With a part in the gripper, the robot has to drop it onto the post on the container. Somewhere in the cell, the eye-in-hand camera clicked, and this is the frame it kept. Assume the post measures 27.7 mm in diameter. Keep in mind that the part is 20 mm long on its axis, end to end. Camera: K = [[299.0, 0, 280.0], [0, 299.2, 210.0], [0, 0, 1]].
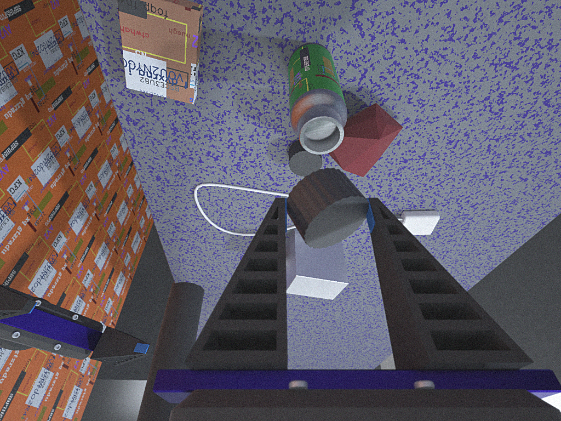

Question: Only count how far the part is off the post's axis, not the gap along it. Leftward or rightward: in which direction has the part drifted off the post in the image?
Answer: Leftward

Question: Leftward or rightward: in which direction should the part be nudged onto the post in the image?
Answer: Rightward

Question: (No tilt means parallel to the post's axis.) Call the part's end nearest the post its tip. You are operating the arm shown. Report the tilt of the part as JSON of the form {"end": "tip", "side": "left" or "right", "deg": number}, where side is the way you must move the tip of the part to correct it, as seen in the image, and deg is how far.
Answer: {"end": "tip", "side": "right", "deg": 23.4}

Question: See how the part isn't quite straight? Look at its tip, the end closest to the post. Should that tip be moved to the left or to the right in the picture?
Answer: Right

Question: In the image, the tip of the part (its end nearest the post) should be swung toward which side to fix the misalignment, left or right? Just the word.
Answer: right

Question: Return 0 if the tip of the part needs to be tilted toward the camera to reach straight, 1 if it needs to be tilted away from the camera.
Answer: 1

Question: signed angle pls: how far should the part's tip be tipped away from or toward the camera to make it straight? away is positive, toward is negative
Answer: +5.6°

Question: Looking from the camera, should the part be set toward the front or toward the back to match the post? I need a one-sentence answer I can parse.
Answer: It should be set toward the back.

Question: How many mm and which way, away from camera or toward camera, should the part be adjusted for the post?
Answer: 2.7 mm away from the camera.
